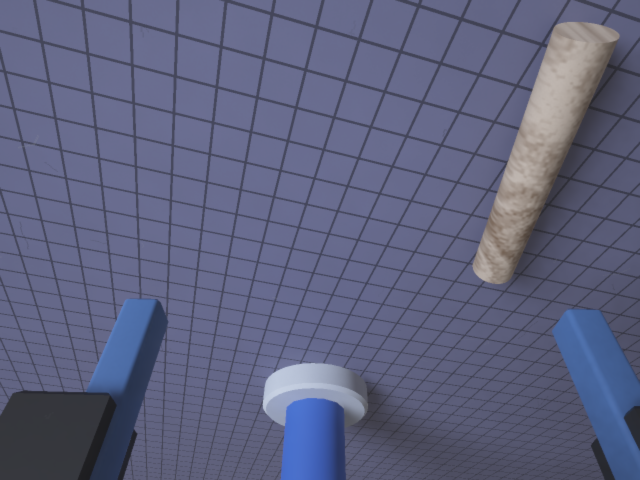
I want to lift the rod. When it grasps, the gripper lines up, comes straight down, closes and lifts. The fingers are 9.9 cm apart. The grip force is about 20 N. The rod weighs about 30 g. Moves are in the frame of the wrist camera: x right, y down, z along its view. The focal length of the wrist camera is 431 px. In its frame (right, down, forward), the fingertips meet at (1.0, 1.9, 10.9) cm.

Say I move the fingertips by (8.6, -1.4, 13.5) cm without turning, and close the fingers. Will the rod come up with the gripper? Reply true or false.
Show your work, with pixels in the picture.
Open fingertips: (401, 245) and (576, 249)
Their height above the table: 0.6 cm
Way in: clear.
The fingers overlap it by 1.6 cm from their tips.
Width at the pads: 2.1 cm
Once gripped, the pads press on it head-on.
Weight: about 30 g
Center of mass: (528, 177), 5.2 cm horizontally from the middle of where it's gripped
The pads can hold that.
Answer: true

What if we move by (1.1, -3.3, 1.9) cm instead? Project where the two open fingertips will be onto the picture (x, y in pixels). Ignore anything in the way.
(224, 189) and (557, 196)

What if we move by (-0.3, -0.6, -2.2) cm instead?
(109, 299) and (599, 310)

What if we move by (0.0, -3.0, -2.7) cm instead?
(114, 177) and (635, 188)
